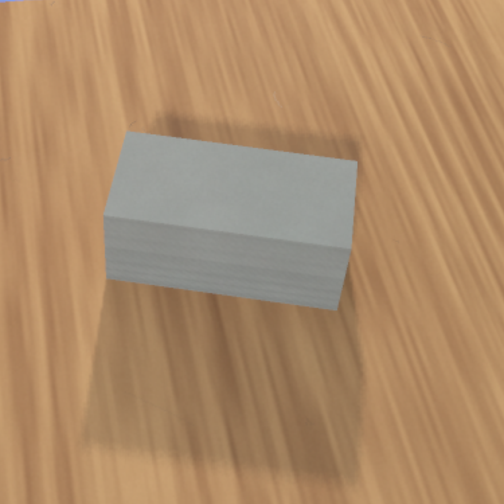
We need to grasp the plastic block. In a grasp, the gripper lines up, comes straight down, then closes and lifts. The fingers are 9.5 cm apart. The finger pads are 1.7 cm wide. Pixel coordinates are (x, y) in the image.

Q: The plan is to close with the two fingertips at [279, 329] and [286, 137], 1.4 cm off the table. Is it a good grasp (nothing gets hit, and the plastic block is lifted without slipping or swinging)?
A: Yes
